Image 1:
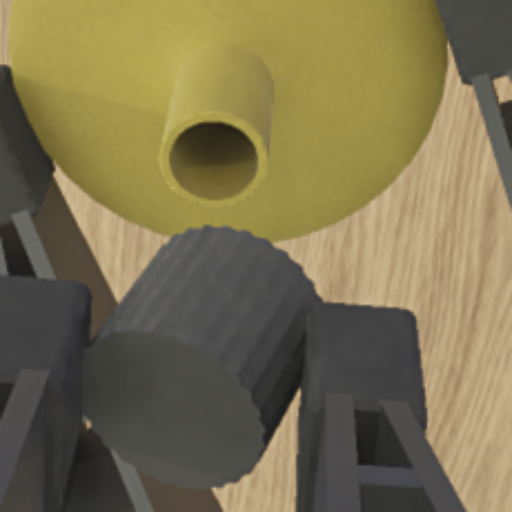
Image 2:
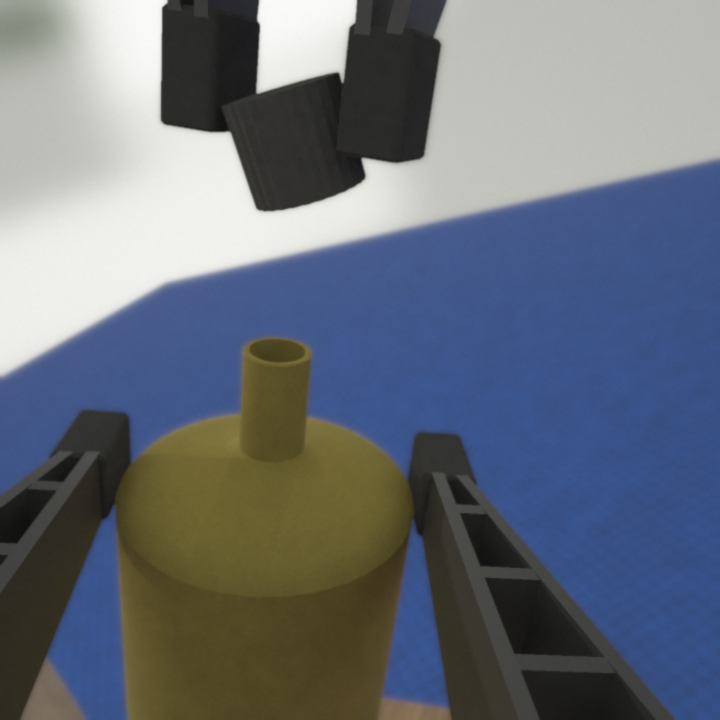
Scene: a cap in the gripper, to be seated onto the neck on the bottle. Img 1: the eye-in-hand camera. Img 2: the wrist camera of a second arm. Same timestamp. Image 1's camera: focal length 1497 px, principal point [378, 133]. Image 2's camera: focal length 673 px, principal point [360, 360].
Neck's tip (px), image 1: [213, 161]
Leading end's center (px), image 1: [237, 303]
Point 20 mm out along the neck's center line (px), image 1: [198, 263]
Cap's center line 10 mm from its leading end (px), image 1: [189, 378]
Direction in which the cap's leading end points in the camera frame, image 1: [0.31, -0.51, 0.80]
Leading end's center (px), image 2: [310, 192]
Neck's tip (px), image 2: [277, 350]
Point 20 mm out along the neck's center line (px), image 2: [284, 226]
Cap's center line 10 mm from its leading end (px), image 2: [289, 119]
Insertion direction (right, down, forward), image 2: [-0.10, 0.90, 0.42]
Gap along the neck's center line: 26 mm
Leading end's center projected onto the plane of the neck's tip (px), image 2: [298, 356]
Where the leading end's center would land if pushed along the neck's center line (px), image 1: [251, 166]
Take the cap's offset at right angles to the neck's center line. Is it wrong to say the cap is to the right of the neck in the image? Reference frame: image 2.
No
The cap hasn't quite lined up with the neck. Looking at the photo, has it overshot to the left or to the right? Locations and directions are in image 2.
It has overshot to the right.
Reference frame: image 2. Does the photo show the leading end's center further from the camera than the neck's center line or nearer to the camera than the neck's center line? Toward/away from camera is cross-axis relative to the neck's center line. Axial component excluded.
Nearer
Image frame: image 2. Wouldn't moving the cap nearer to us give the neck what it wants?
No
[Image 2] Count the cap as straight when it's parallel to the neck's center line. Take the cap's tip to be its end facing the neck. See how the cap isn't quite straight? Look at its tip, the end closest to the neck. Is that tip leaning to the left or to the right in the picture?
Right
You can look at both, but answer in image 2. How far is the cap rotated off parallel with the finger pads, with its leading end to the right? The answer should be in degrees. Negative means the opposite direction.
18.9
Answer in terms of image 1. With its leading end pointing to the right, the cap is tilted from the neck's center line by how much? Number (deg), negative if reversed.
18.5
